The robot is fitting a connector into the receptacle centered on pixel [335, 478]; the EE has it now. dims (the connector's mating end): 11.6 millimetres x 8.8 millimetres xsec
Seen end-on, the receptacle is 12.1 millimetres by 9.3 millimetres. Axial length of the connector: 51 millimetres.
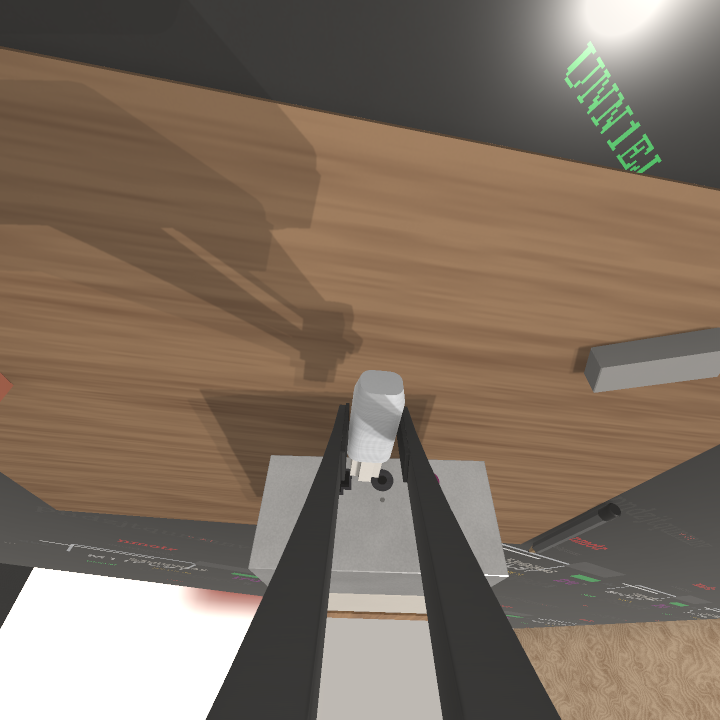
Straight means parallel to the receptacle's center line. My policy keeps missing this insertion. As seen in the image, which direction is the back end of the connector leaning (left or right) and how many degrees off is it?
Right, 6.0 degrees

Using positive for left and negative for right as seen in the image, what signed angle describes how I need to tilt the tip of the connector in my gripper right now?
-6.0°

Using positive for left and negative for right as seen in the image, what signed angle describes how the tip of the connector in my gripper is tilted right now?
6.0°

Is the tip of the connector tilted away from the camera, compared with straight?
No

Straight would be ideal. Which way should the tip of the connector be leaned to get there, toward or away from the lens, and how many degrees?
Away from the lens, 8.5°

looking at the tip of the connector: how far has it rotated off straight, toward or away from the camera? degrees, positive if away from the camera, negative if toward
-8.5°

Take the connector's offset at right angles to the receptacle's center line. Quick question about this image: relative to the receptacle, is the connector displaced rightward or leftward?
It's displaced rightward.

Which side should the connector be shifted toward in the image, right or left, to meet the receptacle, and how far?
Left, 12 mm
